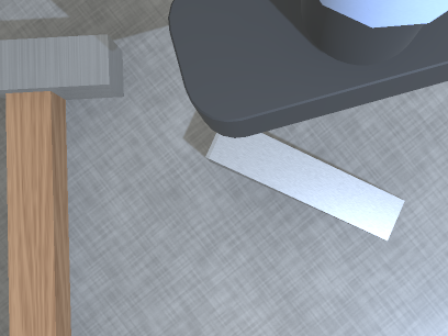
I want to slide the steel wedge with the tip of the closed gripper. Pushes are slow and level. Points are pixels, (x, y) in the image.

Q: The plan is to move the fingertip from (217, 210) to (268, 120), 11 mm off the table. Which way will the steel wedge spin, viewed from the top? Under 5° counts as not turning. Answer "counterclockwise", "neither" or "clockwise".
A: clockwise
